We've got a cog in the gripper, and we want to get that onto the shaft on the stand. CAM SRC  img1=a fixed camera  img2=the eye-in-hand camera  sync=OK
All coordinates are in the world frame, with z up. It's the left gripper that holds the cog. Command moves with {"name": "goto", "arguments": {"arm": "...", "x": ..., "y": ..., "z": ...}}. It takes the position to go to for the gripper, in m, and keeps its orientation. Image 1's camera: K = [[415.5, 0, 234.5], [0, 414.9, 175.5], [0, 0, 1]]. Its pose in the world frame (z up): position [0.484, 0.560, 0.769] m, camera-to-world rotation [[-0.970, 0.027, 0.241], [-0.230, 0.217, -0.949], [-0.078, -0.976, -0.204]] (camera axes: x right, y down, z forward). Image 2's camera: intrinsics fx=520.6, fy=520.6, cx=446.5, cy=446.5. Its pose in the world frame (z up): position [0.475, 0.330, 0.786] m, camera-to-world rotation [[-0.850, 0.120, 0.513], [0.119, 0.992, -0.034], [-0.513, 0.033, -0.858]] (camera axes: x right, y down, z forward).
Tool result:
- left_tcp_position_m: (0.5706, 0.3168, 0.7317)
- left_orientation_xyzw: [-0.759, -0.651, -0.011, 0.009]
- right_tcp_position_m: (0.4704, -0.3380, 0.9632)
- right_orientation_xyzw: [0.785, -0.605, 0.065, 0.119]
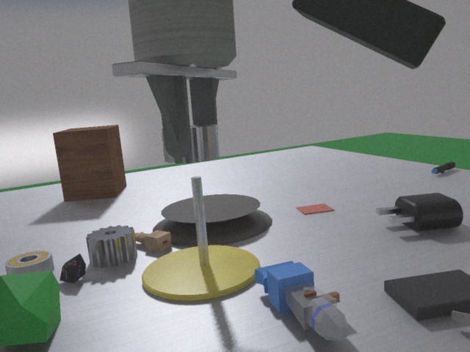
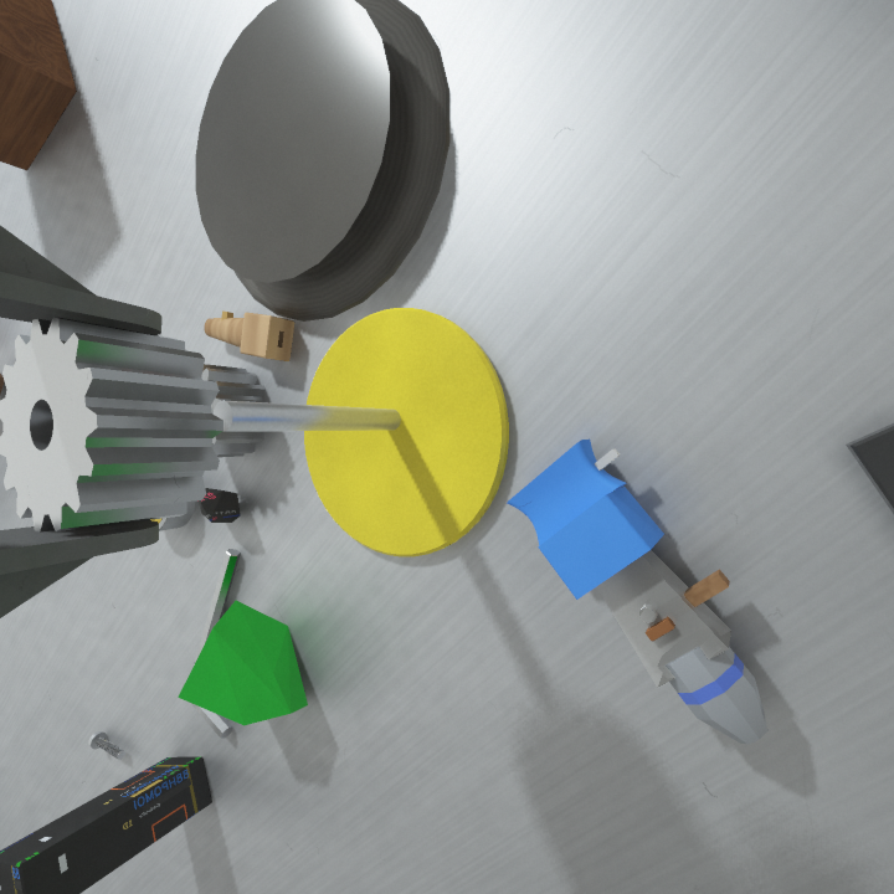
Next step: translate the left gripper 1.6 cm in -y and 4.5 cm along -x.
{"name": "goto", "arguments": {"arm": "left", "x": 0.5256, "y": 0.3008, "z": 0.7317}}
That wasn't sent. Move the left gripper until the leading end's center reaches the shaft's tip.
{"name": "goto", "arguments": {"arm": "left", "x": 0.5701, "y": 0.3143, "z": 0.7194}}
